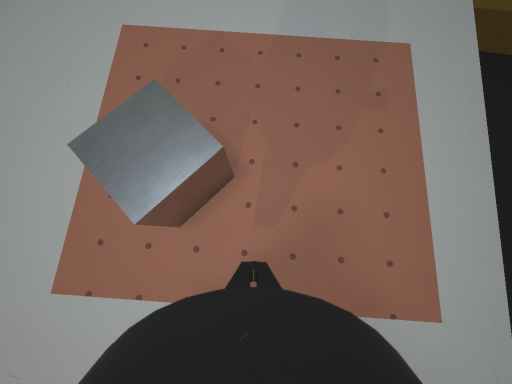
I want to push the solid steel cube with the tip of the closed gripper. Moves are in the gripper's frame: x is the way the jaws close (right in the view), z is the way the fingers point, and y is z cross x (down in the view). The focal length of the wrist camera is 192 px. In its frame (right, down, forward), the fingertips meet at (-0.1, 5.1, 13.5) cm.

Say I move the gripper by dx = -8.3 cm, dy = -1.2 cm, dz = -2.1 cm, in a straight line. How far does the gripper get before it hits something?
All the way

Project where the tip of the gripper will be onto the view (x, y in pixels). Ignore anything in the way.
(111, 262)

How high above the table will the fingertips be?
4.3 cm
